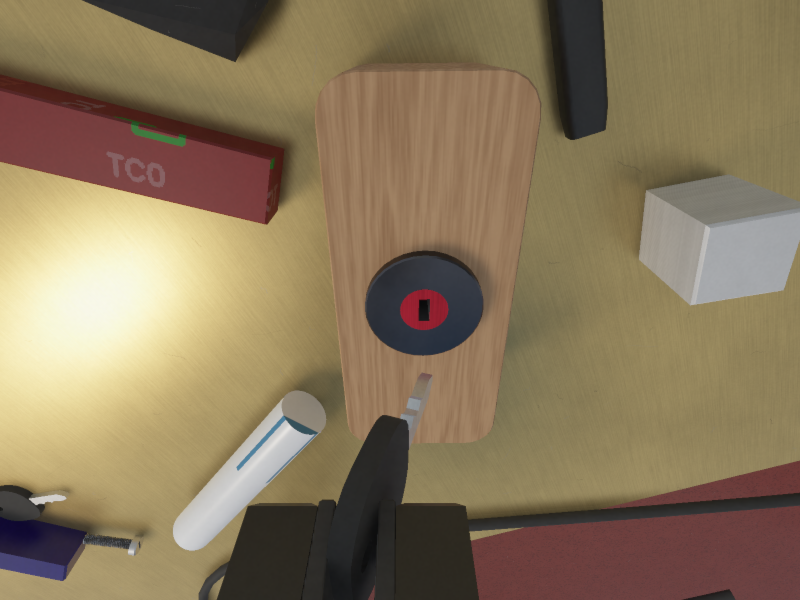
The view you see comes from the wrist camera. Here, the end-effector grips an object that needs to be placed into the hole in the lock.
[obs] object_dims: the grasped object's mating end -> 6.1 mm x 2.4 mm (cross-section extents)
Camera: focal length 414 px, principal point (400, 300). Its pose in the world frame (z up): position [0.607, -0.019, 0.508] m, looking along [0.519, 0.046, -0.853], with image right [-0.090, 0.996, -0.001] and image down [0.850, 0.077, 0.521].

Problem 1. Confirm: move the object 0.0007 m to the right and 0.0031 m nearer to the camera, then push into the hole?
Not yet. Swing the object's back end 18° to the right and 2° further from the camera, pivoting on its tip. Then make that move, and push it straight in.

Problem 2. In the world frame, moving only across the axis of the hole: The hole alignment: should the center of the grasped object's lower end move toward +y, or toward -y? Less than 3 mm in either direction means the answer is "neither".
neither

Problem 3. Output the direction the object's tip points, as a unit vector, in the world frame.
[-0.02, 0.31, -0.95]

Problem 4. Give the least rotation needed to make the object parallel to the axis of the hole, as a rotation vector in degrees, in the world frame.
[-18, -1, 0]

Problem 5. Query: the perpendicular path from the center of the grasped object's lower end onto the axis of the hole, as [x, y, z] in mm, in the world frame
[-3.1, 0.1, 0.0]
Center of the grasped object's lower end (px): (427, 377)
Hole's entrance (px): (424, 310)
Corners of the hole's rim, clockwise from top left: (418, 299), (430, 299), (429, 320), (418, 321)
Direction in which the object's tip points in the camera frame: [0.31, -0.49, 0.82]
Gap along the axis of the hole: 0.0213 m
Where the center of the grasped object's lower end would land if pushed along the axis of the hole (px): (422, 320)
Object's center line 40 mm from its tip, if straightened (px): (444, 586)
